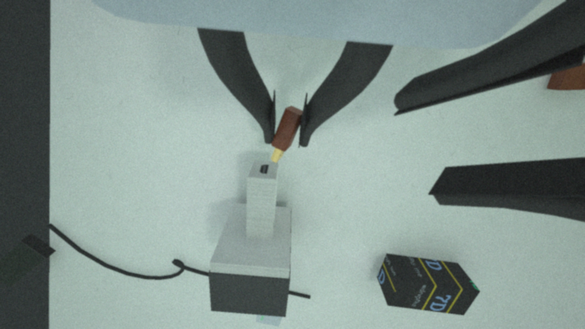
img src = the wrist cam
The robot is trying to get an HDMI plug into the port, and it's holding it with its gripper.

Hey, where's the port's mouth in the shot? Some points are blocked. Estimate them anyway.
(264,168)
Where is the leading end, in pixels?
(276,158)
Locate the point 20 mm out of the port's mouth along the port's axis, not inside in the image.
(265,139)
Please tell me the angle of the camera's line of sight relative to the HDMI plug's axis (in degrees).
68°
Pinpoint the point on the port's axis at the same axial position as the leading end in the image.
(264,156)
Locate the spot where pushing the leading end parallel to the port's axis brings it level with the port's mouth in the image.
(275,170)
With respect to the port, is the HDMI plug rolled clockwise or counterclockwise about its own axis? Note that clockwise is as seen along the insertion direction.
Clockwise
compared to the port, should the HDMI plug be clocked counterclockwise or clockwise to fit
counterclockwise
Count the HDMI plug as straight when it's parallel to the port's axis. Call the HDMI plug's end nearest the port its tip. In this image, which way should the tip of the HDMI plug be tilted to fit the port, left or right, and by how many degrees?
Right, 17 degrees
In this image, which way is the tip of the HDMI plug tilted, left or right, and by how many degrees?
Left, 17 degrees
